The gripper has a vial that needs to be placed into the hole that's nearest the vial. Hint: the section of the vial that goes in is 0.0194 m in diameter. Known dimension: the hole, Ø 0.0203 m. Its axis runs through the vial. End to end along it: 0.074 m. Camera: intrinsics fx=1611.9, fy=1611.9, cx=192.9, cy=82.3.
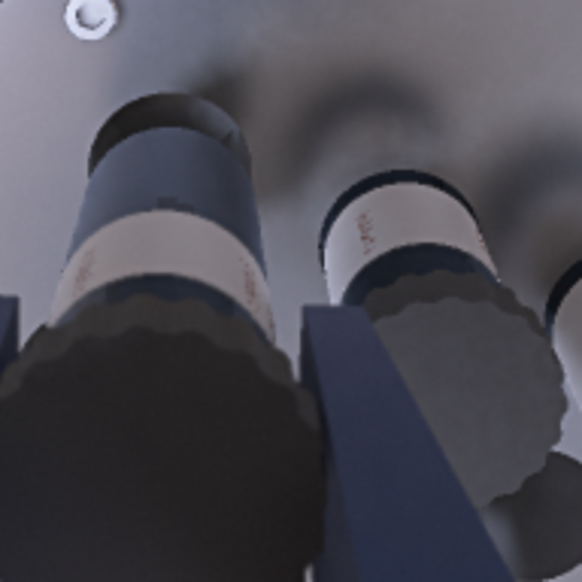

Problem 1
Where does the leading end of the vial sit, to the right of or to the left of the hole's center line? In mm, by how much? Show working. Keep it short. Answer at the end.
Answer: Tip at (170, 210), hole at (169, 170)
Gap along the axis ≈ 19.2 mm
Pushed straight in, it lands at (173, 152)
Its miss has a component of 2.5 px to the right
Scale that way ≈ 8.12 px/mm
Offset = 2.5 / 8.12 = 0.3 mm
Final answer: Right, 0.3 mm
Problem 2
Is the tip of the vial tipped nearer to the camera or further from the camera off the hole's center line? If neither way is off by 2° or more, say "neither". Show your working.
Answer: If it were straight, the vial would be seen about 22° from end-on
It's seen about 15° from end-on
Its tail end leans 22 - 15 = 7° nearer to the camera, so its tip points further from the camera
Final answer: Further
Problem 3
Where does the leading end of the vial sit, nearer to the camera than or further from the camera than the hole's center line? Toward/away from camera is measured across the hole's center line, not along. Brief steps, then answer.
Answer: Tip at (170, 210), hole at (169, 170)
Gap along the axis ≈ 19.2 mm
Pushed straight in, it lands at (173, 152)
Its miss has a component of 18.4 px nearer to the camera
Scale that way ≈ 7.64 px/mm
Offset = 18.4 / 7.64 = 2.4 mm
Final answer: Nearer
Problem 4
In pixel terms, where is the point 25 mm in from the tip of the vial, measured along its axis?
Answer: (165, 277)
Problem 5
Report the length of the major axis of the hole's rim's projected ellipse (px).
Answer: 164 px
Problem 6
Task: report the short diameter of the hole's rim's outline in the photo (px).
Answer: 153 px
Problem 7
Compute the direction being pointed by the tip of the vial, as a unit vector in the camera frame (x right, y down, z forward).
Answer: [0.00, -0.18, 0.98]
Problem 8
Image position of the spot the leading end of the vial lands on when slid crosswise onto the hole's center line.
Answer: (166, 230)
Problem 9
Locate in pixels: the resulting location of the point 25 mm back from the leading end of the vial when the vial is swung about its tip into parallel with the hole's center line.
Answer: (165, 306)
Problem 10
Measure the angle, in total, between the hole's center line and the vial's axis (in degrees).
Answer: 7°
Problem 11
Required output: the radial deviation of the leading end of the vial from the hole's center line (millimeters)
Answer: 2.4 mm
